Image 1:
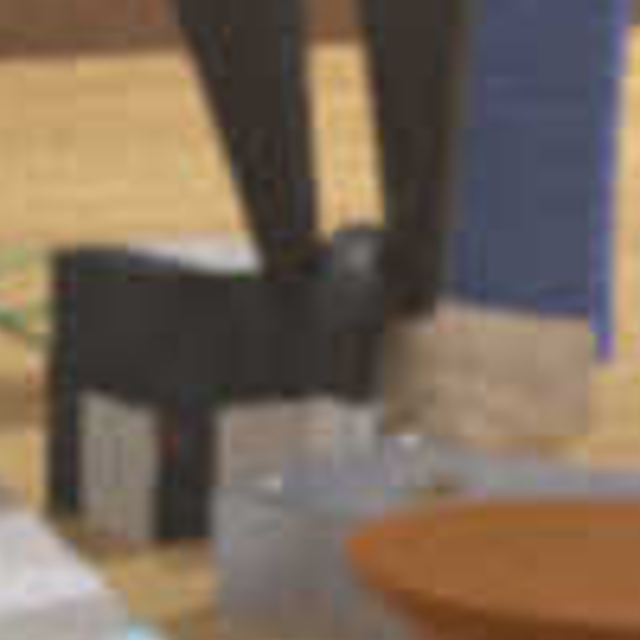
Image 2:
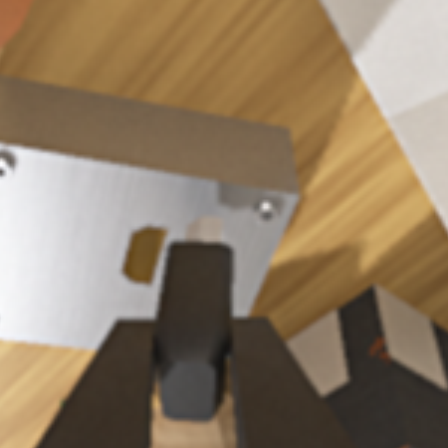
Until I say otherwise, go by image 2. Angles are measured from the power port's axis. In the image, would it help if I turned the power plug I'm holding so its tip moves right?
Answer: No
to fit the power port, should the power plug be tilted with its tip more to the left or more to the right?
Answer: left
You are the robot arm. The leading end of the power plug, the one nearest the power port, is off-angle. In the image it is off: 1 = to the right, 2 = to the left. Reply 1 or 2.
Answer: 1
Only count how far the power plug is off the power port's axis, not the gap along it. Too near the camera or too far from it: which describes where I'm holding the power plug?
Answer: Too near the camera.
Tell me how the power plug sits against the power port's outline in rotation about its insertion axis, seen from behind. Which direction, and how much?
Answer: Counterclockwise, 14 degrees
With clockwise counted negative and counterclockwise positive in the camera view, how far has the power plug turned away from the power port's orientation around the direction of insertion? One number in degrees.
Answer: +14°
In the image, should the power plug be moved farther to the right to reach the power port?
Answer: No
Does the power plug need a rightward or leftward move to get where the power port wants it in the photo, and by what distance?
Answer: Leftward, 12.9 mm
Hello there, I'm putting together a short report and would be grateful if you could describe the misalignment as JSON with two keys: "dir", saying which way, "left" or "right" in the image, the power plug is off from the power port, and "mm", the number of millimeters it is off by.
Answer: {"dir": "right", "mm": 12.9}
